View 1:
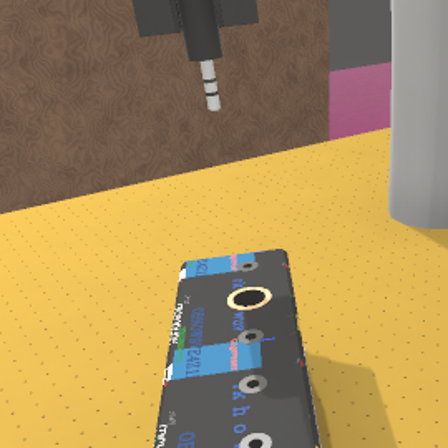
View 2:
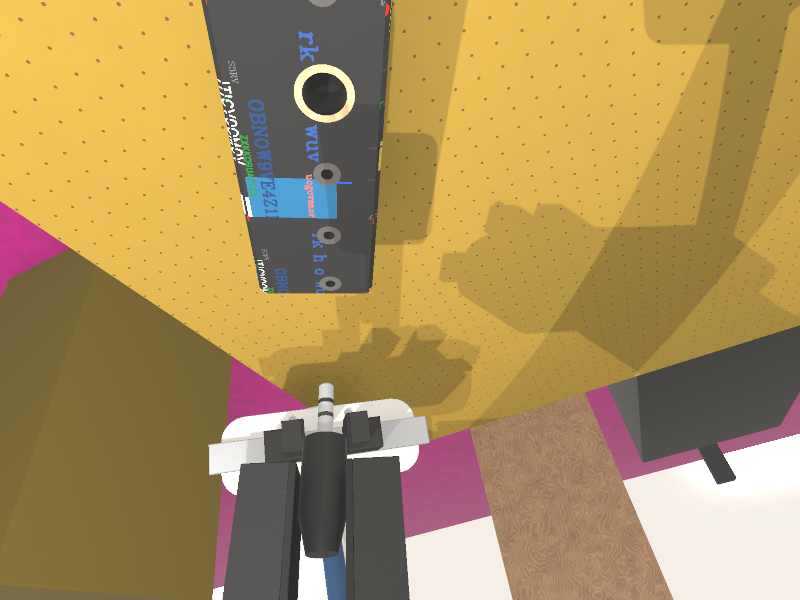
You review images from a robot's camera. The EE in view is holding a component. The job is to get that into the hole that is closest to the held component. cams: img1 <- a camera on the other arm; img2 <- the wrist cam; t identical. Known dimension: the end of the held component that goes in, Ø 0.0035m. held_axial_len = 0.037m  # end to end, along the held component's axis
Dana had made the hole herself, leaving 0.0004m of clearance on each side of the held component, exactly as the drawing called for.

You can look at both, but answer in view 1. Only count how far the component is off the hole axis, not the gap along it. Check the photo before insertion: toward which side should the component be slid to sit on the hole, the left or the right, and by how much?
The left, 1 mm

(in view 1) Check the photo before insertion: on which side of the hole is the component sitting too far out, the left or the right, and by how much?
The right, 1 mm

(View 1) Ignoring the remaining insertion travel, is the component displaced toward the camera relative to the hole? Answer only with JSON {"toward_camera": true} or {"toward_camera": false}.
{"toward_camera": true}

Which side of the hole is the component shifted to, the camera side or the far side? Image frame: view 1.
The camera side, 2 mm.
